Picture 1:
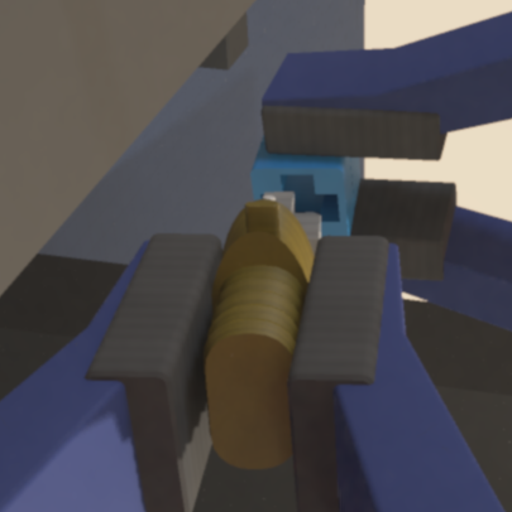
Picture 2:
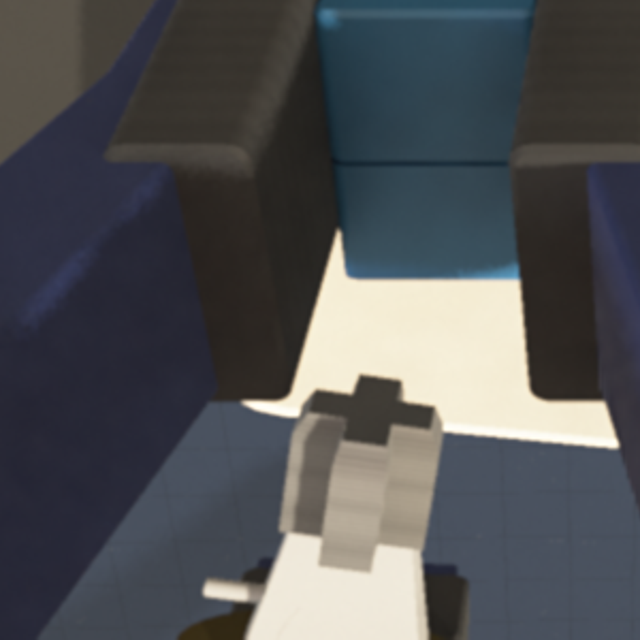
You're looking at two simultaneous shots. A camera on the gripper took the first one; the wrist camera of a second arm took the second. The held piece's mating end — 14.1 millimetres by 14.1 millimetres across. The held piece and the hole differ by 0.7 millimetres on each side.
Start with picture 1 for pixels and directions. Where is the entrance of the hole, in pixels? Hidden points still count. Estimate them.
(300, 208)
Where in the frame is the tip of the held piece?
(281, 224)
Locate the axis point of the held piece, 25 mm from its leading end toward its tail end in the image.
(272, 281)
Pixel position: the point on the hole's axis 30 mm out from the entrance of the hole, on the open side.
(277, 297)
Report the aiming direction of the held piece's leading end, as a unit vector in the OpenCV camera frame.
[-0.05, -0.41, 0.91]
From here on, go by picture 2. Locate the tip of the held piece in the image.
(372, 409)
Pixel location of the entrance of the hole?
(461, 222)
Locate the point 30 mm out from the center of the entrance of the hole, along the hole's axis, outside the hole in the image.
(482, 476)
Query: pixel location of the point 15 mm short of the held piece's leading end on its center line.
(353, 535)
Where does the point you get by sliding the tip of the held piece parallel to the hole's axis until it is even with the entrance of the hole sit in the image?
(351, 225)
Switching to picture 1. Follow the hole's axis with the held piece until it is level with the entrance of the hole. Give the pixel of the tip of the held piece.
(298, 165)
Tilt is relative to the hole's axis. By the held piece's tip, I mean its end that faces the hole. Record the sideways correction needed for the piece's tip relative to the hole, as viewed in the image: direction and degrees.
Right, 2°
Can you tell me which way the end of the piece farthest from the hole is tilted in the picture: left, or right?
Right
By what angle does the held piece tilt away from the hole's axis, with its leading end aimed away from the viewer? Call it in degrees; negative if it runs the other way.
13
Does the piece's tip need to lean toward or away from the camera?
It needs to lean toward the camera.
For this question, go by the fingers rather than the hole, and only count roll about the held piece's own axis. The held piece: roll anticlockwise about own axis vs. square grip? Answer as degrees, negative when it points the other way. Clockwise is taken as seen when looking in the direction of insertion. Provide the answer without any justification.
0
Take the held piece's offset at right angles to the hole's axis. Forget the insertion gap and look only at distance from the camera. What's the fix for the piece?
Move it away from the camera.
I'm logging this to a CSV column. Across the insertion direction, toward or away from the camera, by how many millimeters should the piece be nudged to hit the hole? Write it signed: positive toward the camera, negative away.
-9.6
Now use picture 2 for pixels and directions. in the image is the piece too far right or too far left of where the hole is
too far left
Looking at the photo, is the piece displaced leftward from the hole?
Yes
